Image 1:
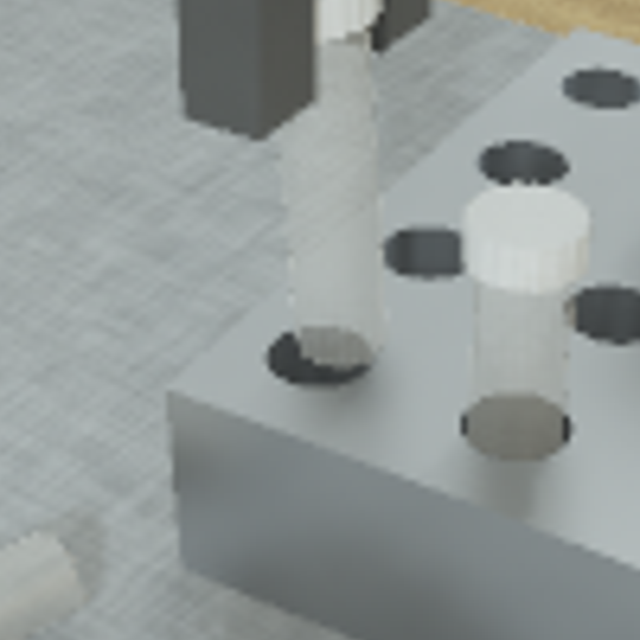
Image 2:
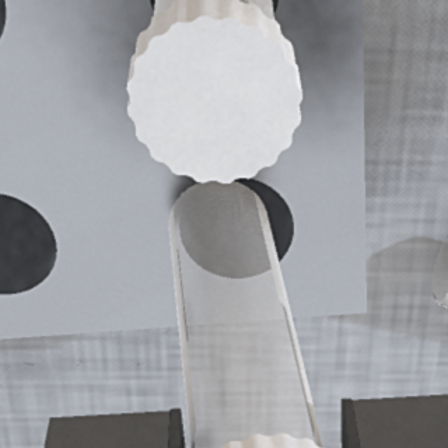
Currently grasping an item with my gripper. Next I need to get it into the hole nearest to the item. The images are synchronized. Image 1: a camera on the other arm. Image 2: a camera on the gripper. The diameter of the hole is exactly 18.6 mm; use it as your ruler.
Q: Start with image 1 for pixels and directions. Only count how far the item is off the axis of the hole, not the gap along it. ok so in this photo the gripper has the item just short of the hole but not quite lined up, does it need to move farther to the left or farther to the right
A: farther to the left
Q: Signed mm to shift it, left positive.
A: 3.9 mm
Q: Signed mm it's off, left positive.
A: -3.9 mm
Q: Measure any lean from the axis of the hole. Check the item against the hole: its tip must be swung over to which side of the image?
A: Left
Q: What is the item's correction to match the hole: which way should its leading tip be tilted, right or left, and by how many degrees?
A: Left, 2 degrees
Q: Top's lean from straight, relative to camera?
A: 3° toward the camera.
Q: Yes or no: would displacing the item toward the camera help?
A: Yes
